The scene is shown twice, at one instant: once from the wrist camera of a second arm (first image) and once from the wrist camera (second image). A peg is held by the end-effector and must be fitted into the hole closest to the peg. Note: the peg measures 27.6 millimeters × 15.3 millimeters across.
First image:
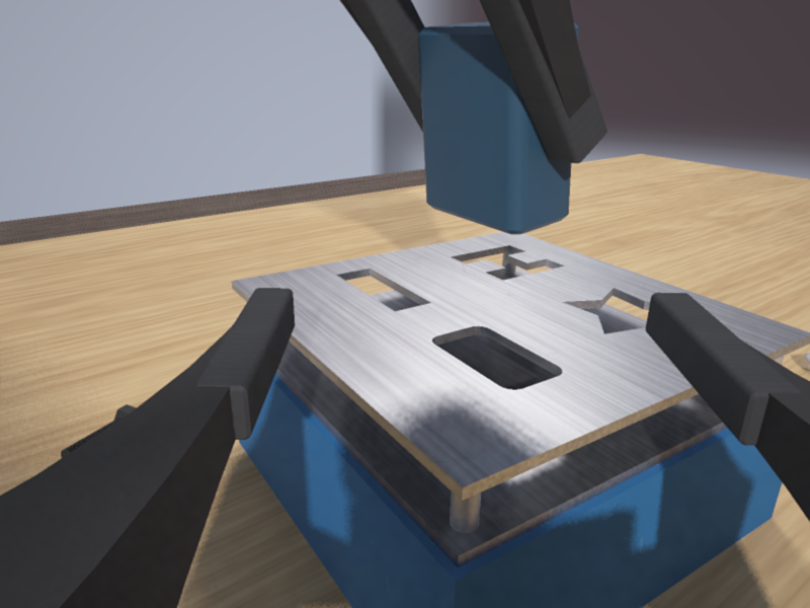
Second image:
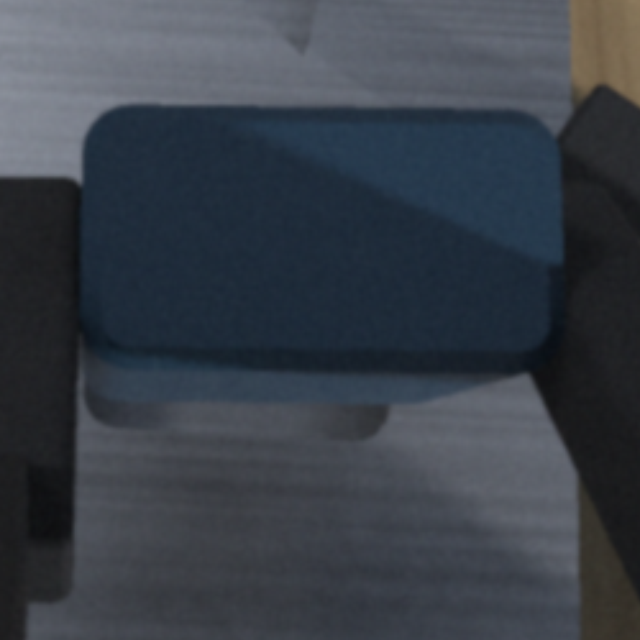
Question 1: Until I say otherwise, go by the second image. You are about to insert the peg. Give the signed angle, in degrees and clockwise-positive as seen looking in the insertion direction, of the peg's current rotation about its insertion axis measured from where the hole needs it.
-2.4°
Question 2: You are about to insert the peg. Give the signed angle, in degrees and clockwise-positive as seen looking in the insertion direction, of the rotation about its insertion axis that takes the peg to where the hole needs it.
+2.4°
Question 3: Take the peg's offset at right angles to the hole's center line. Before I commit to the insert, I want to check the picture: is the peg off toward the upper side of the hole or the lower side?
It's off toward the lower side in the picture.
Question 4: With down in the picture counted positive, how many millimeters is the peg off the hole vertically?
2 mm
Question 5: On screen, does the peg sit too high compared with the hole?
No
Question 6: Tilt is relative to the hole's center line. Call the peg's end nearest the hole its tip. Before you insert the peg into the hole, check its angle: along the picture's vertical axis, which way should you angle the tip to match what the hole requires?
Down
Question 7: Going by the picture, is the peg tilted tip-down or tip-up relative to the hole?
tip-up
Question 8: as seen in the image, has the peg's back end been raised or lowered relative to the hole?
it's been lowered.
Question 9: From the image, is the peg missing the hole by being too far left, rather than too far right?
Yes
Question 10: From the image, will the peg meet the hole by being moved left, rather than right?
No
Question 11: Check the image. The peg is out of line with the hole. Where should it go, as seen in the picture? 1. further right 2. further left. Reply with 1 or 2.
1
